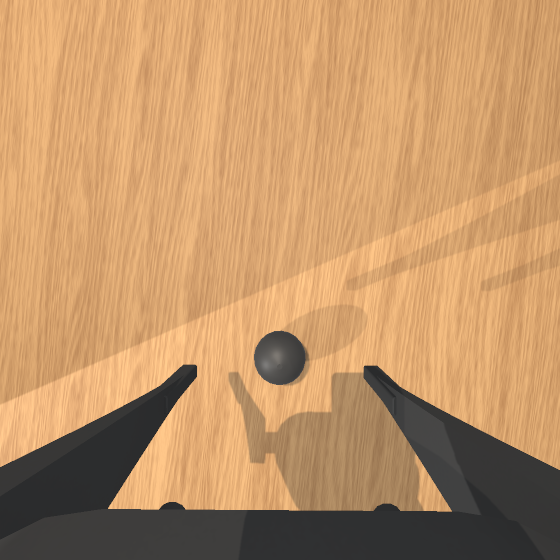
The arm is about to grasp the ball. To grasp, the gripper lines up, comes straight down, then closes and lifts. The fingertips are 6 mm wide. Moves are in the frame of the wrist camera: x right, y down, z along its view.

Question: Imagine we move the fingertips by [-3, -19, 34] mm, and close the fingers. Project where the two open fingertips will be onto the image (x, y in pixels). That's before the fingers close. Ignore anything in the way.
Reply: [208, 329] and [344, 330]

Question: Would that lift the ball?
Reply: No.

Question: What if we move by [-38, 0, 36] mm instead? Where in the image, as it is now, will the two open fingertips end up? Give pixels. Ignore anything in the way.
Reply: [164, 353] and [298, 354]

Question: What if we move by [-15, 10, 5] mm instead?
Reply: [175, 384] and [336, 385]
